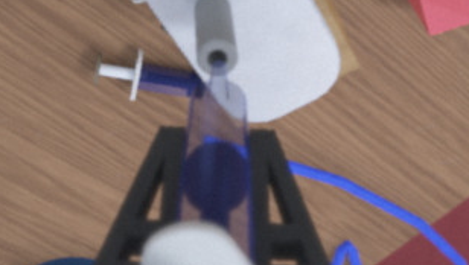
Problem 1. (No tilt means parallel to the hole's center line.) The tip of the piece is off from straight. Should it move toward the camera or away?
toward
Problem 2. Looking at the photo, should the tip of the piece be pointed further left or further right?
It should be pointed further left.
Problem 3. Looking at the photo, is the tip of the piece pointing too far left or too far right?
It's pointing too far right.
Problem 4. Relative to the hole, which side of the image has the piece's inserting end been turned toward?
Right
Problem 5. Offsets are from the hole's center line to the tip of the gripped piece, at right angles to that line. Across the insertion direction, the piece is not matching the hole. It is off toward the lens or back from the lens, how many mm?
Toward the lens, 2.4 mm.
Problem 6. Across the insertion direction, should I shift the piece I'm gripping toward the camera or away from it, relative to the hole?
I should shift it away from the camera.
